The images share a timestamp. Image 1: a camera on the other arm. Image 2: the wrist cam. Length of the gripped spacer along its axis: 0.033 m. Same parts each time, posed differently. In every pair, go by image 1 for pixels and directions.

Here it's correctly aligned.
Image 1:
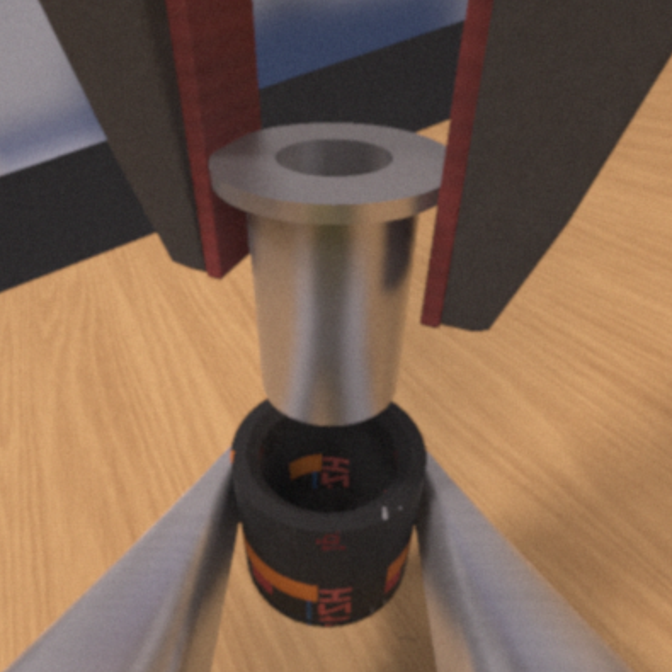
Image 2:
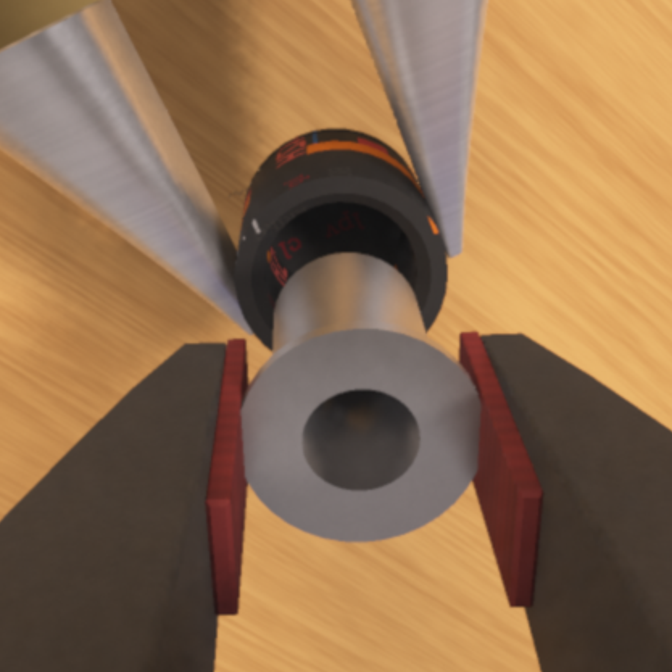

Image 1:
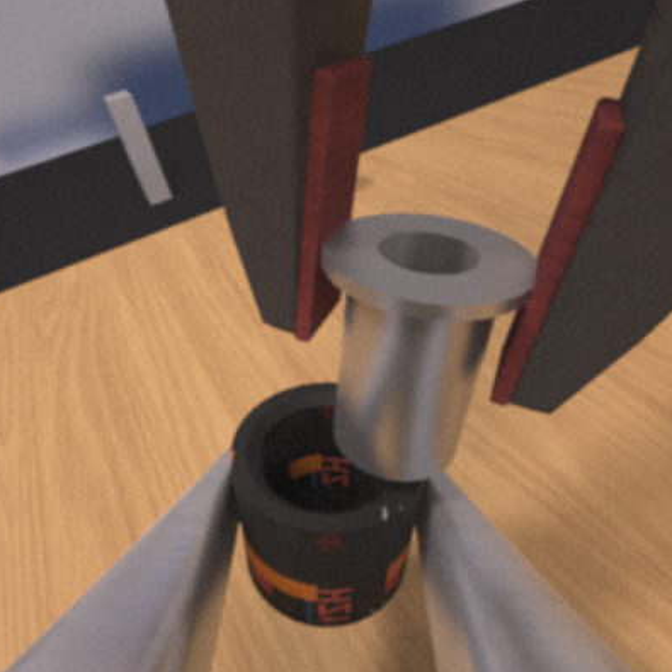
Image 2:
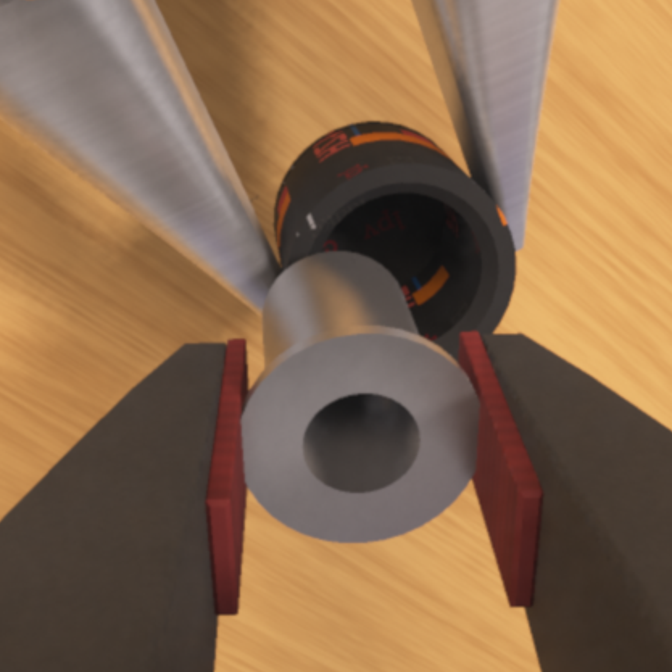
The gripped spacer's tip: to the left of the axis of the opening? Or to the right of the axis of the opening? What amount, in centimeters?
1.12 cm right
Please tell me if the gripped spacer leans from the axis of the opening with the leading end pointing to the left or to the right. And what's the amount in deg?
2 degrees left
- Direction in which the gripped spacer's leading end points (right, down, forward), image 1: [-0.05, 0.80, 0.59]
